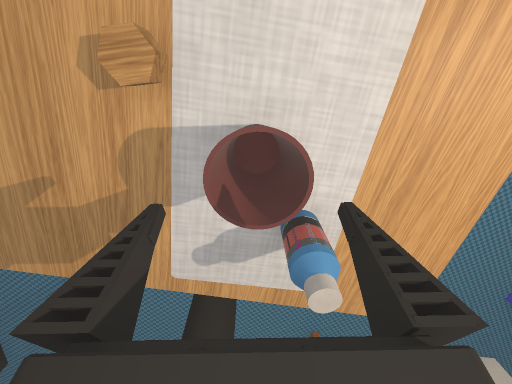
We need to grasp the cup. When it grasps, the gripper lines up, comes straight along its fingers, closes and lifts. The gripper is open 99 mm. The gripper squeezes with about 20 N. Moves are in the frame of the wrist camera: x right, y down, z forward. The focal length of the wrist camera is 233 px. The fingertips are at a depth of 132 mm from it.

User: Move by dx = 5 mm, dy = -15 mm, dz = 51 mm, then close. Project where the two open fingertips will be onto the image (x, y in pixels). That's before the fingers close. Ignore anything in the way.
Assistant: (196, 184) and (321, 183)

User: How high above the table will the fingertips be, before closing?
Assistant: 73 mm

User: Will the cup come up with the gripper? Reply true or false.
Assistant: true
